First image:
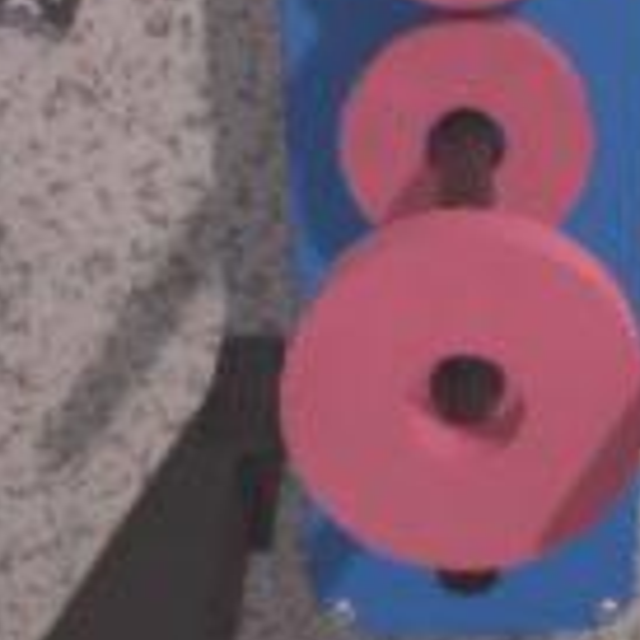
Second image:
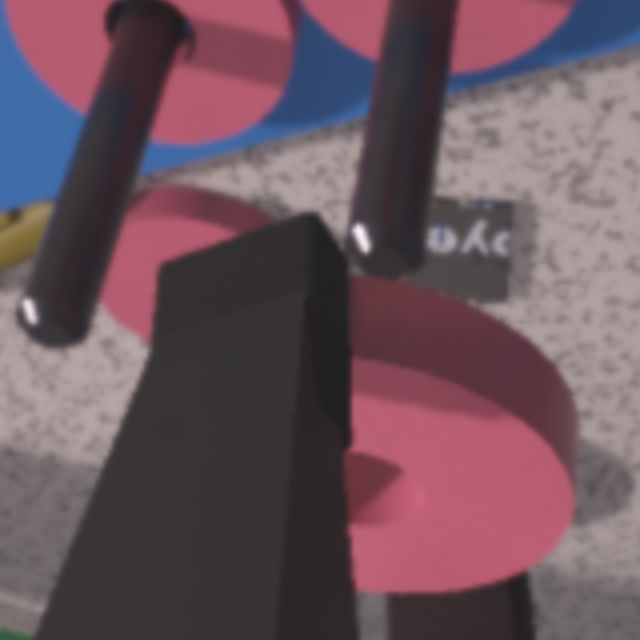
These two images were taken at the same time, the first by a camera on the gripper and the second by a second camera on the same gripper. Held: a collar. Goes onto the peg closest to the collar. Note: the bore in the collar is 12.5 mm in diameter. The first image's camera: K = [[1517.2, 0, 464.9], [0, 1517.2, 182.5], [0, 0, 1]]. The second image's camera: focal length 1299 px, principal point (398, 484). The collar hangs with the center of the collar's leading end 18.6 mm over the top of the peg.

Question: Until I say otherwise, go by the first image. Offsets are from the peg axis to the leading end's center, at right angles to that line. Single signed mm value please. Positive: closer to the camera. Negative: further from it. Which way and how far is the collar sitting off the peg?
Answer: -0.9
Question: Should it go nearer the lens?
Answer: Yes
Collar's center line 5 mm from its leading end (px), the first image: (465, 394)
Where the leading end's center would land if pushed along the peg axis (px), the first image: (465, 300)
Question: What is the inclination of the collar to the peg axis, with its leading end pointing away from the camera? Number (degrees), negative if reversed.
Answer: 2
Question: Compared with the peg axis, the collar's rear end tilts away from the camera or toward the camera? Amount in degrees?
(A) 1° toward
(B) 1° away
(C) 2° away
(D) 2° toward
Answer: D
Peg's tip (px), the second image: (383, 264)
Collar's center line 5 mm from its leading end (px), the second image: (359, 458)
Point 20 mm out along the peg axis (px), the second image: (357, 426)
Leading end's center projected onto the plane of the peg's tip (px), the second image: (391, 262)
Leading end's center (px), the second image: (368, 412)
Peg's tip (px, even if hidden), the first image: (465, 293)
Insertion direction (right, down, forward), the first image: [0.00, -0.36, 0.93]
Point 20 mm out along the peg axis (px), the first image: (465, 372)
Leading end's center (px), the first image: (466, 374)
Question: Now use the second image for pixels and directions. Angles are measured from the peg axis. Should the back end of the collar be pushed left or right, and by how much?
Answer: Right, 2°
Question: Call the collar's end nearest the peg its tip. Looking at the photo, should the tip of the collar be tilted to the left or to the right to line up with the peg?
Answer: To the left.
